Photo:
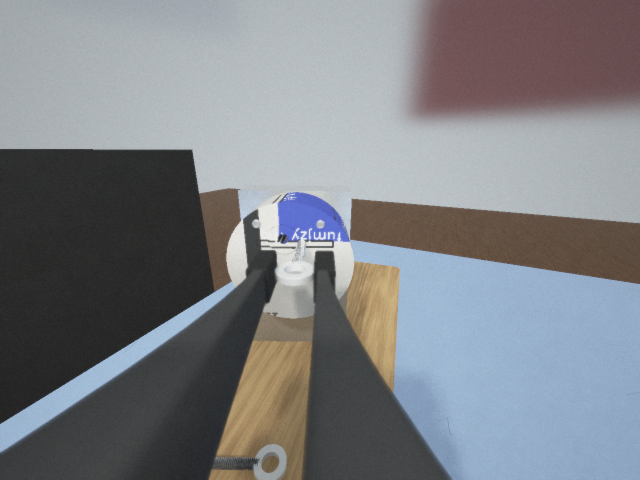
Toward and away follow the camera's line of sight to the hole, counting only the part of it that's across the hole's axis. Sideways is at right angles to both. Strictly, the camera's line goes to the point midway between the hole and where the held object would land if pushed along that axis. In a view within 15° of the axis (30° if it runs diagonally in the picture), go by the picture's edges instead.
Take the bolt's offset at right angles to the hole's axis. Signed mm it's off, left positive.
-12 mm
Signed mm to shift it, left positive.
12 mm
